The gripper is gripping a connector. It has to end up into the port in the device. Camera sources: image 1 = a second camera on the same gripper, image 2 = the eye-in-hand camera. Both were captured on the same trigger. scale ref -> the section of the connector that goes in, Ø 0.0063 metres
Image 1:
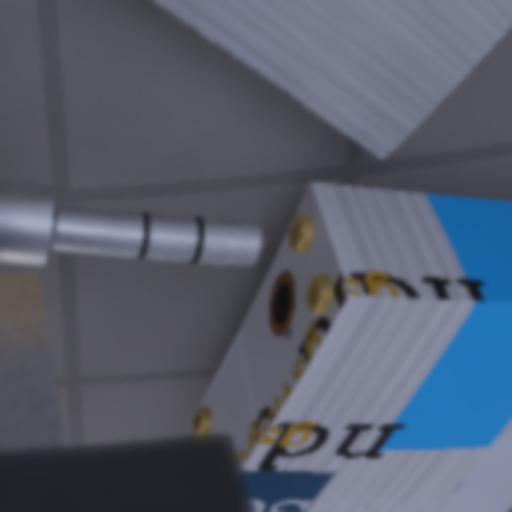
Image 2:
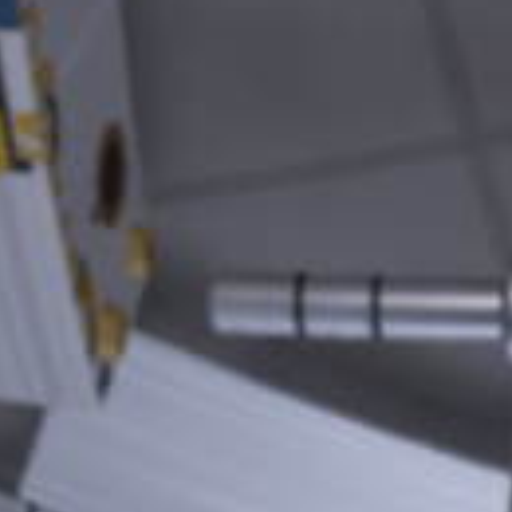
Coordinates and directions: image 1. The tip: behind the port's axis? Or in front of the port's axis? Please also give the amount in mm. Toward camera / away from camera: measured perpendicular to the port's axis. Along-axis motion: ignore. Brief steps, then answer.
Image 1: tip at (258, 244), port at (282, 303)
Image 2: tip at (211, 300), port at (111, 175)
Let g be the gap along the axis, d the offset away from image 1's camera, and s the offset downward in image 1
s ≈ -8.2 mm
In image 1 it looks 4.3 mm out along the axis: 0.92 g + 0.39 d + 0.01 s = 4.3
In image 2 it looks 11.7 mm across the axis (down is positive): -0.98 d - 0.19 s = 11.7
Solving: g = 9.2 mm, d = -10.3 mm
So: In front, 10.3 mm
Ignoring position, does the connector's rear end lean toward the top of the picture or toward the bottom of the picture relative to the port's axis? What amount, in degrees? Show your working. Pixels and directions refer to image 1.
Tip at (258, 244)
30 mm back along its center line: (47, 226)
If it were straight, that would be at (48, 217)
The difference has a component of 8.6 px toward the bottom of the picture
At about 7.45 px/mm, that's 8.6 / 7.45 = 1.2 mm
Its rear end leans asin(1.2 / 30) = 2° that way, so its tip points toward the top of the picture
So: Down, 2 deg
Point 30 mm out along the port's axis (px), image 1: (91, 283)
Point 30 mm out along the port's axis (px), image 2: (418, 195)
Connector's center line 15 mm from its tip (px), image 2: (358, 306)
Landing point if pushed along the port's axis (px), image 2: (125, 292)
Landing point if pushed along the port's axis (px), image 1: (317, 249)
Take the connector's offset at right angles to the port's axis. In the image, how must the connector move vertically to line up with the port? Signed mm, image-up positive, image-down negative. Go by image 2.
+11.4 mm
